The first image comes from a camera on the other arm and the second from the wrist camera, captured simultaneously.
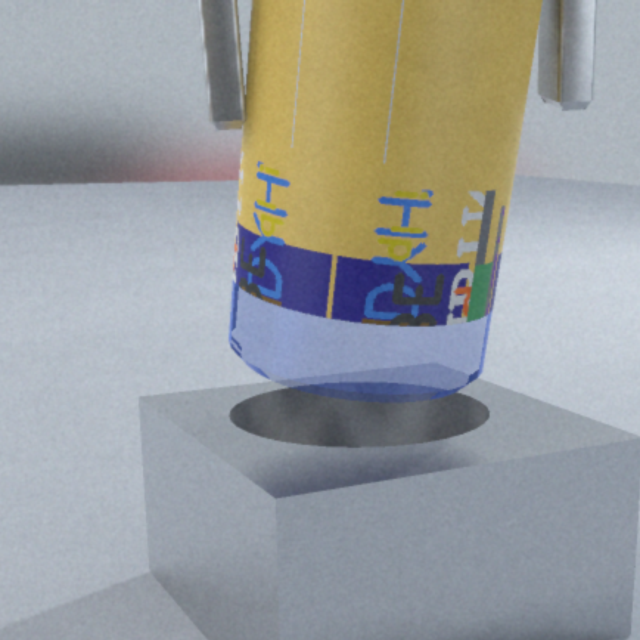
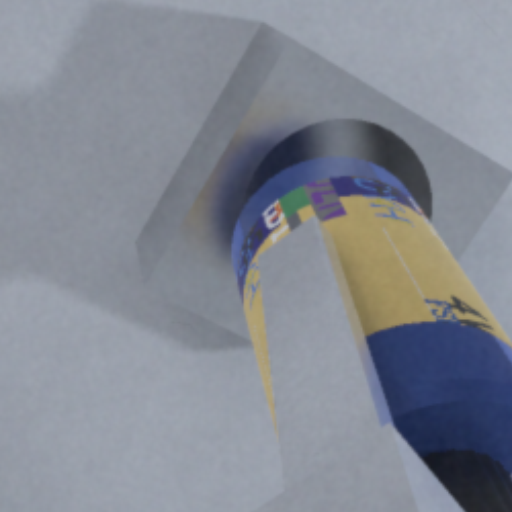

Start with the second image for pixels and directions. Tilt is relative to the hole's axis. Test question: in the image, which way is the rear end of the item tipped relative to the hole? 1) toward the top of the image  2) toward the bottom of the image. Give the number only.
2

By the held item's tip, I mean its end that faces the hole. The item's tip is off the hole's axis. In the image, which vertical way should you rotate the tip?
Down

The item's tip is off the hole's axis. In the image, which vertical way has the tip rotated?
Up

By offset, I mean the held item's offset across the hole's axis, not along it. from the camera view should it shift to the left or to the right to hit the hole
to the right

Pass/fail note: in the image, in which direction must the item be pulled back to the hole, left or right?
Right

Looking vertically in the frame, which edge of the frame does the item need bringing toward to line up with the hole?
The top edge

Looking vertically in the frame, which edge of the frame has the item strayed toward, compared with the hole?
The bottom edge

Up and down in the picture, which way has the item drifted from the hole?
Down
